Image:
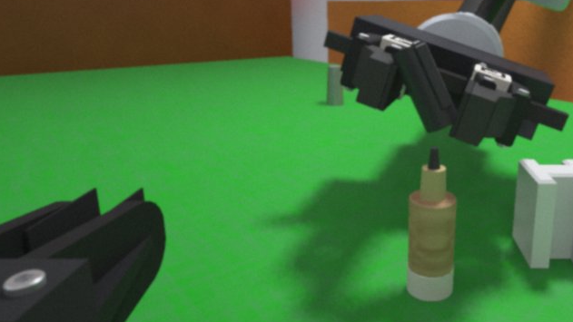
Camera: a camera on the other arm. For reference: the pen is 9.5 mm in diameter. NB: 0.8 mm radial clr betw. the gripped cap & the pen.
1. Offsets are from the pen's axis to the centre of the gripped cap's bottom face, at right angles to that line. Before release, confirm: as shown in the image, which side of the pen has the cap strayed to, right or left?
Right
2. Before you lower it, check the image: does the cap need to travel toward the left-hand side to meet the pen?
Yes
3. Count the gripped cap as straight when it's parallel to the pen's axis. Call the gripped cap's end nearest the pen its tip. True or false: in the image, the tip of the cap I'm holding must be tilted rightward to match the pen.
False
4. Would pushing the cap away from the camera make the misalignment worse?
Yes
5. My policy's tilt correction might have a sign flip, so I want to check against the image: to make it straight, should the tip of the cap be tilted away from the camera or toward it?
The tip should be tilted away from the camera.
